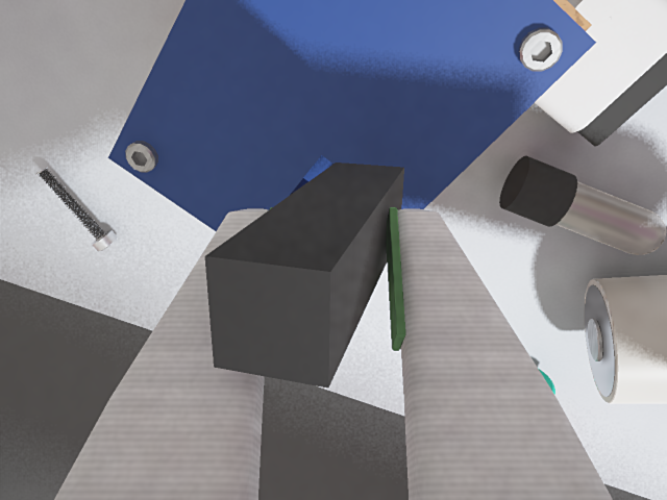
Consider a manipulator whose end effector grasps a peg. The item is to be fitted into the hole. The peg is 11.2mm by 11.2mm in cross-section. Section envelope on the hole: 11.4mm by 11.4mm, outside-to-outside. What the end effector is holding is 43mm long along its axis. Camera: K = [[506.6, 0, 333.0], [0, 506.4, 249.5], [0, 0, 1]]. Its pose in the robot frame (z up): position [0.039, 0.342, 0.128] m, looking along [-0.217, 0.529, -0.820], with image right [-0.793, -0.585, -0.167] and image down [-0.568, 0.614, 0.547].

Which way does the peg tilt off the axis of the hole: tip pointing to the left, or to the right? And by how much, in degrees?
9° right

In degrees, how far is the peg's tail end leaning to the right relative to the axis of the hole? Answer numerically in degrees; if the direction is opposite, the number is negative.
-9

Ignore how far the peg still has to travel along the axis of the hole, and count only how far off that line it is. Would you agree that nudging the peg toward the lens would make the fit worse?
Yes

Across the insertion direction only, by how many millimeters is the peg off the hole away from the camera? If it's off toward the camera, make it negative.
-6.9 mm

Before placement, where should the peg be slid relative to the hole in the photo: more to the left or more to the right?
It should be slid more to the left.

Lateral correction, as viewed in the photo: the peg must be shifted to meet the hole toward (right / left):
Left

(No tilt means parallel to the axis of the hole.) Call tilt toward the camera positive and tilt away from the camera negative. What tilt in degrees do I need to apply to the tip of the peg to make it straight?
+11°

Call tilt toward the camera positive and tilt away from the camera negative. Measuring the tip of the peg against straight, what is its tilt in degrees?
-11°

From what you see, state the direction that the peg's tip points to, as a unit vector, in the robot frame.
[-0.21, 0.11, -0.97]

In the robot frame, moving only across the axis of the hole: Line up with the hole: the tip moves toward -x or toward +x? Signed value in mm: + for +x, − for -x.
3.7

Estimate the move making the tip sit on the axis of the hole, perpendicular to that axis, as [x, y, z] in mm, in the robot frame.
[3.7, 8.9, 0.0]

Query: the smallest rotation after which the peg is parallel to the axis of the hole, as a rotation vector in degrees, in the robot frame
[-6, -12, 0]
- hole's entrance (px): (328, 195)
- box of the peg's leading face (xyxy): [334, 162, 404, 234]
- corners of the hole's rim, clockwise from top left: (321, 155), (371, 193), (334, 232), (287, 198)
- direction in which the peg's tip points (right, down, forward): [0.26, -0.34, 0.90]
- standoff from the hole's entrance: 9.3 mm
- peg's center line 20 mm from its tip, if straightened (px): (351, 269)
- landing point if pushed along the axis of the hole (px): (373, 174)
